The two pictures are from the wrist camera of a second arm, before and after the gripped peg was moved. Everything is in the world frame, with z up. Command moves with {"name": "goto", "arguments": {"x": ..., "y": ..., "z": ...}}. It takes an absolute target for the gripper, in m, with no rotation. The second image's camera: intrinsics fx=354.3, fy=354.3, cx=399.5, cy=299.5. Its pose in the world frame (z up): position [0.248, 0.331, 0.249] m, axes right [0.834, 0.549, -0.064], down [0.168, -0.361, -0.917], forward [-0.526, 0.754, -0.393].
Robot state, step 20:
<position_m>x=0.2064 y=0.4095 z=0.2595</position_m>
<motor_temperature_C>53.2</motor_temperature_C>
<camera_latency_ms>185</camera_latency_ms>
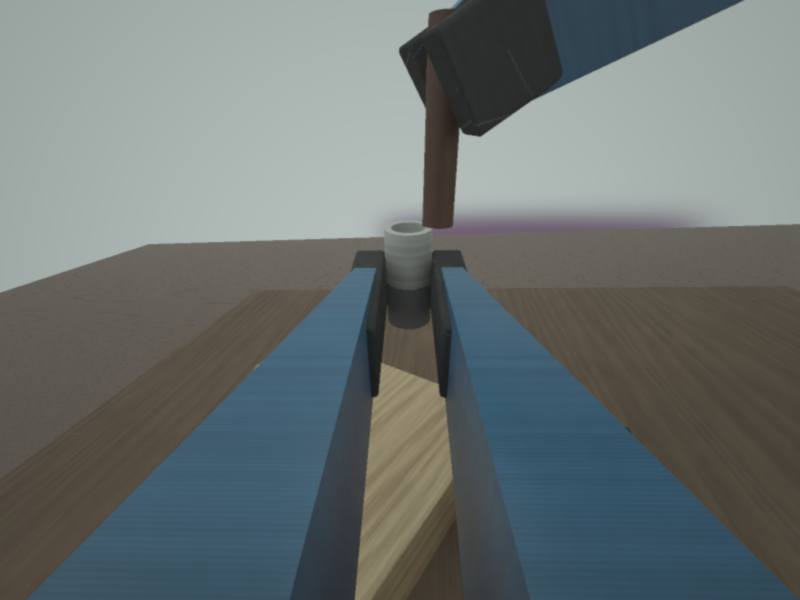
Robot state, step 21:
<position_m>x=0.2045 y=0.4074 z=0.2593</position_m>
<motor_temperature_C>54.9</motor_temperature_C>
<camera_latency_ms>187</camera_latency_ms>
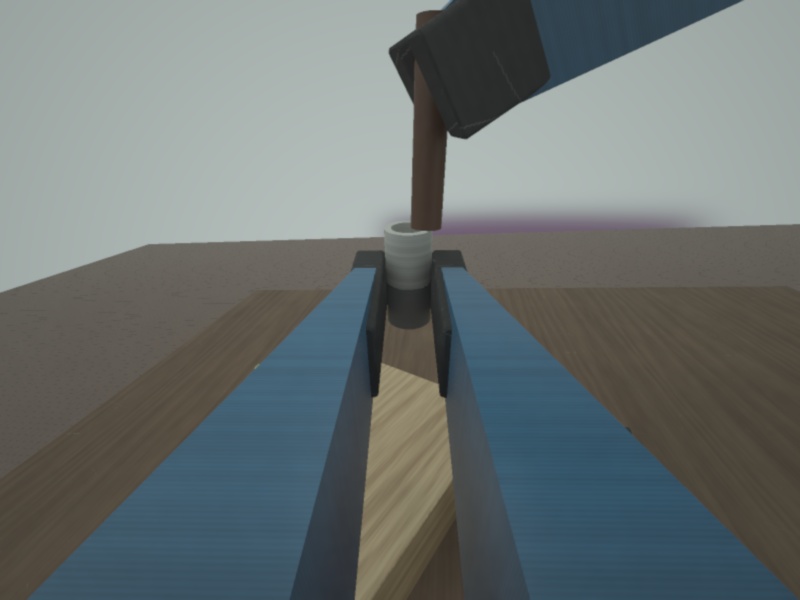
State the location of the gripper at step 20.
x=0.2064 y=0.4095 z=0.2595
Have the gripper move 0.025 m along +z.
{"name": "goto", "arguments": {"x": 0.2045, "y": 0.4074, "z": 0.2843}}
